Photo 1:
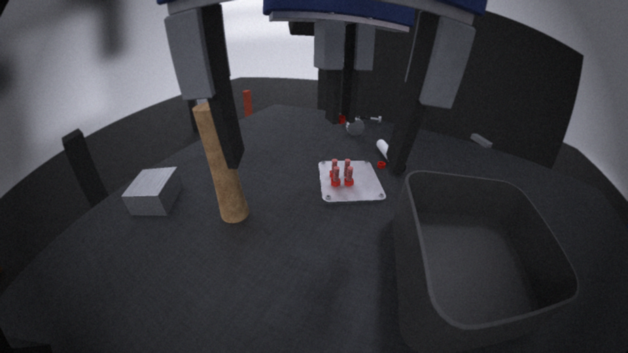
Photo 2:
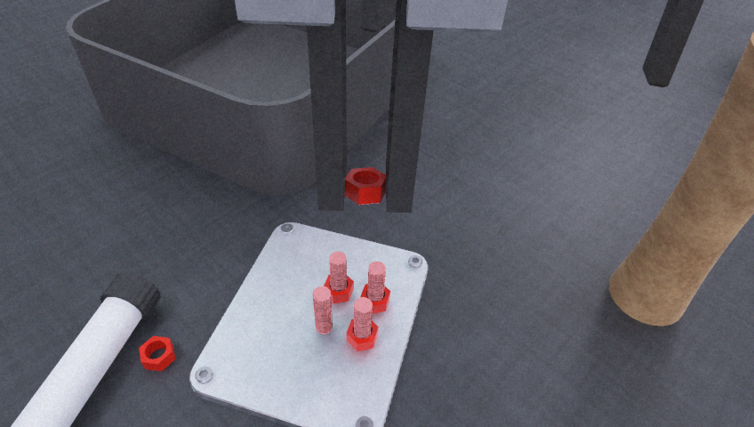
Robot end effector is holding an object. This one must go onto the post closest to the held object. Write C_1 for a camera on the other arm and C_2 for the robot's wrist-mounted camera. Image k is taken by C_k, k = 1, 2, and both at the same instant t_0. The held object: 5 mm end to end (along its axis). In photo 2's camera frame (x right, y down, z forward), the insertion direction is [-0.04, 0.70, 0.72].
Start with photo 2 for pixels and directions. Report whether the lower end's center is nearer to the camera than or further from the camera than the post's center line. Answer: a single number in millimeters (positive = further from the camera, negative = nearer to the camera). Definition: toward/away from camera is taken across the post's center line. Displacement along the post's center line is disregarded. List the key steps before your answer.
Photo 2: lower end at [365, 194], post at [363, 304]
Photo 1: lower end at [339, 121], post at [334, 160]
Let g be the gap along the axis, d the offset away from photo 2's camera, and s the offset to the right in photo 2
s ≈ -0.4 mm
In photo 2 it looks 28.0 mm out along the axis: 0.56 g + 0.83 d = 28.0
In photo 1 it looks 36.8 mm out along the axis: 0.87 g - 0.44 d - 0.2 s = 36.8
Solving: g = 44.2 mm, d = 3.9 mm
=> 3.9
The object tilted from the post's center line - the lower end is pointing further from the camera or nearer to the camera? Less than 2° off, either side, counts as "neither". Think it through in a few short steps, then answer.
Lower end at [365, 194]
10 mm back along its center line: [366, 160]
If it were straight, that would be at [366, 164]
The difference has a component of 5.3 px further from the camera
At about 2.65 px/mm, that's 5.3 / 2.65 = 2.0 mm
Its upper end leans asin(2.0 / 10) = 12° that way, so its lower end points nearer to the camera
=> nearer
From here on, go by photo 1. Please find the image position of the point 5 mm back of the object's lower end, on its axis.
[340, 117]
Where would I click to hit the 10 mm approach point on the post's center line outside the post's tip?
[335, 151]
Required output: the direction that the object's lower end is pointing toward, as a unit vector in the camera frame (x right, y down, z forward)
[-0.09, 0.72, 0.68]
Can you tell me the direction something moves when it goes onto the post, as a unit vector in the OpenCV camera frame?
[-0.02, 0.84, 0.54]
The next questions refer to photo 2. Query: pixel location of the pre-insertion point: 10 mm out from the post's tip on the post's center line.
[363, 285]
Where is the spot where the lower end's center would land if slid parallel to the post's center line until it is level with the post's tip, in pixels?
[362, 294]
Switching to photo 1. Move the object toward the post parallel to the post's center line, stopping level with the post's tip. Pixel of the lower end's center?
[336, 161]
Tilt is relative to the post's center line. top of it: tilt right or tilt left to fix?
left
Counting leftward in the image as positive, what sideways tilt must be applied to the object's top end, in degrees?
5°
